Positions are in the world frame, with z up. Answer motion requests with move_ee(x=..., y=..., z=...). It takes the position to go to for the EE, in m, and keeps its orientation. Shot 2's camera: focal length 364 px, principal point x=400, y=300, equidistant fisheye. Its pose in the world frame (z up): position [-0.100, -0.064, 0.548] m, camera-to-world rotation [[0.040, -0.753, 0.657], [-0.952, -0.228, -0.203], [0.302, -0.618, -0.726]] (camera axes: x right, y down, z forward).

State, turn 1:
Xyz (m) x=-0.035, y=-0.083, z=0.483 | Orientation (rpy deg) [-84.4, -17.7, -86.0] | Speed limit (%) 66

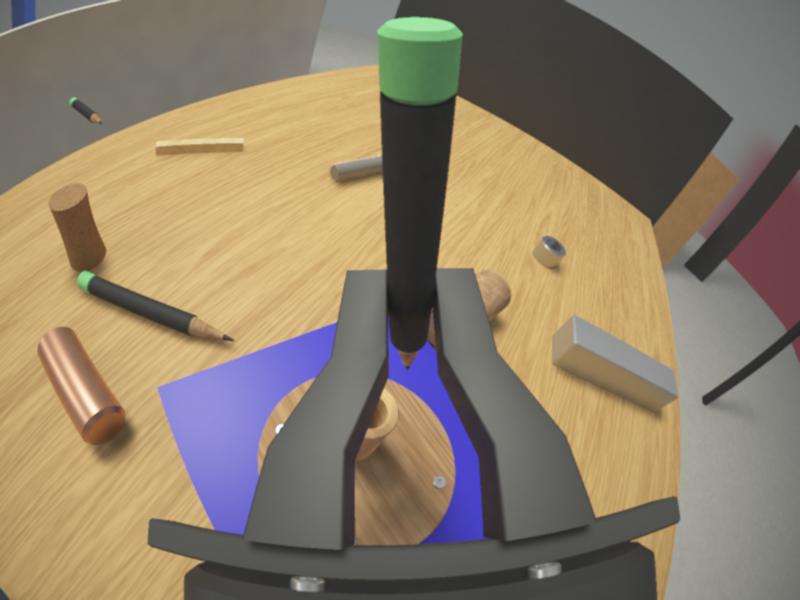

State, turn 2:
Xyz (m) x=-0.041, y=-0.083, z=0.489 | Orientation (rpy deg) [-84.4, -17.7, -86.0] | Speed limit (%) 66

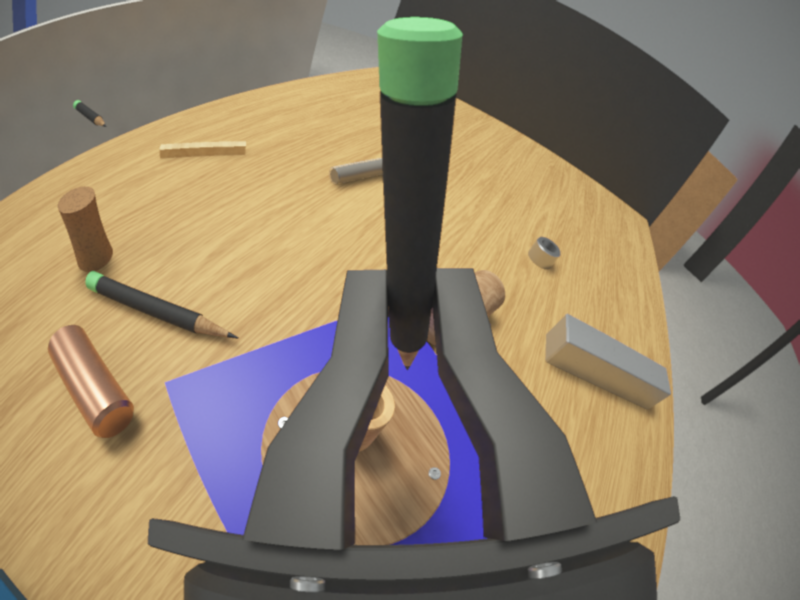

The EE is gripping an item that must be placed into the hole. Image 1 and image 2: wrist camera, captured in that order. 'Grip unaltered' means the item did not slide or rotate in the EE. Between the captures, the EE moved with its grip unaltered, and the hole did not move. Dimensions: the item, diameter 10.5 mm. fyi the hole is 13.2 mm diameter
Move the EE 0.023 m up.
move_ee(x=-0.041, y=-0.083, z=0.512)
